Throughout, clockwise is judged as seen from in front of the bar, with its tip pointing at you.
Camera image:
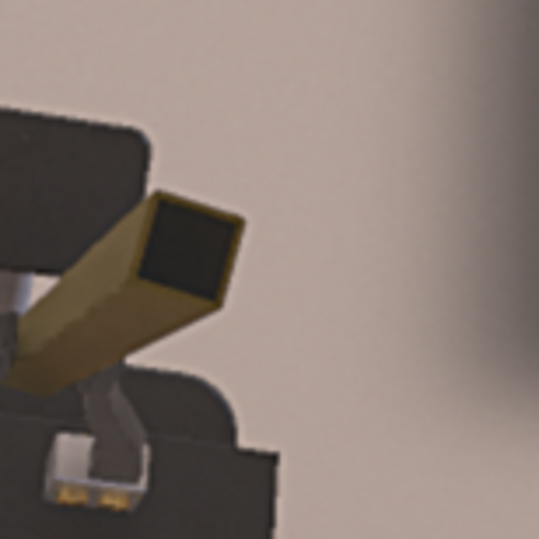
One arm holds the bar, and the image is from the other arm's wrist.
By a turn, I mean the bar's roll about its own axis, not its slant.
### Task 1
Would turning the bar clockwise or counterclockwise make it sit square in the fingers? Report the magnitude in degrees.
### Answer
counterclockwise, 9°
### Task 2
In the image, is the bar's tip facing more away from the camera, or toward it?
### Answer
toward
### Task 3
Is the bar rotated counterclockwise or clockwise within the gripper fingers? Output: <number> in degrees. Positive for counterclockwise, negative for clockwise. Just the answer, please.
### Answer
-9
